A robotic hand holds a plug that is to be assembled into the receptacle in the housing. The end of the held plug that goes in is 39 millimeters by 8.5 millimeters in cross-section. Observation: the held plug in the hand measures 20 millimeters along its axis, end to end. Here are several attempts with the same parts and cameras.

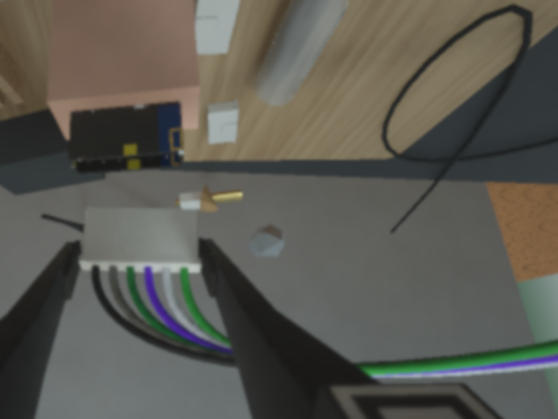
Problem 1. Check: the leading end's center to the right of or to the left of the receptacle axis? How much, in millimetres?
5.2 mm right
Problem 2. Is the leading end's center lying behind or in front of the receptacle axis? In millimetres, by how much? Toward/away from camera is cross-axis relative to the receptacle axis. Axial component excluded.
1.5 mm in front
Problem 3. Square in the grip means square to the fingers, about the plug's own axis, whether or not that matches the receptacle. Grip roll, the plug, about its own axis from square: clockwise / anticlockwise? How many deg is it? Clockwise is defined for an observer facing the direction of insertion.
3° anticlockwise
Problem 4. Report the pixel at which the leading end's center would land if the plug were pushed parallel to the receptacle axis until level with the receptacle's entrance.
[140, 161]
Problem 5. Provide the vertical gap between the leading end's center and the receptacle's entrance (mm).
20.7

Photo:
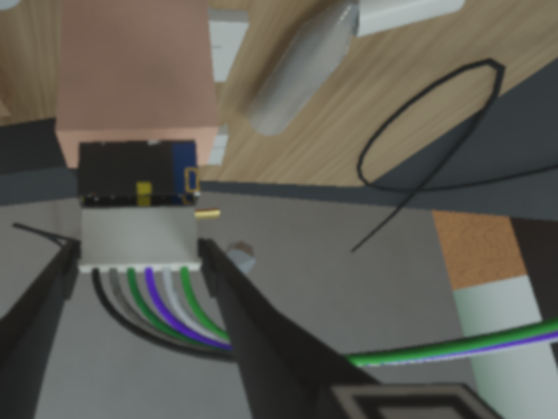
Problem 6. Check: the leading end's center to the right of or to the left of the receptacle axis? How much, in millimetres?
0.0 mm
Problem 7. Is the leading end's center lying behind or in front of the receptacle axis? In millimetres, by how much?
0.0 mm
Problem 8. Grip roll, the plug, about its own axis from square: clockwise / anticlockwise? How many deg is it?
0°
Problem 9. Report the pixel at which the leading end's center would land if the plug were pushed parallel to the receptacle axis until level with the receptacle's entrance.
[138, 201]
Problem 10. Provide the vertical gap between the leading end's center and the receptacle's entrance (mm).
4.3

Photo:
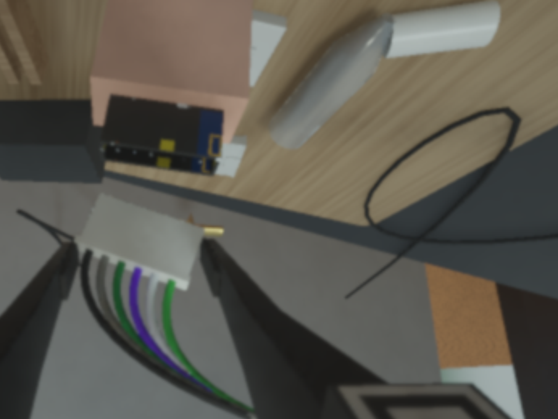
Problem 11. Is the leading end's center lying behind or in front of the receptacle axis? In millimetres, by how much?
6.7 mm behind
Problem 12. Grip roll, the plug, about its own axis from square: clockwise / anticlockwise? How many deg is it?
1° clockwise
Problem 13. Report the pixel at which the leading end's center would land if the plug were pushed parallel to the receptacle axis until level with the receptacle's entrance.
[157, 169]
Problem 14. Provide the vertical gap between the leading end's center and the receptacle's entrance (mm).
19.2
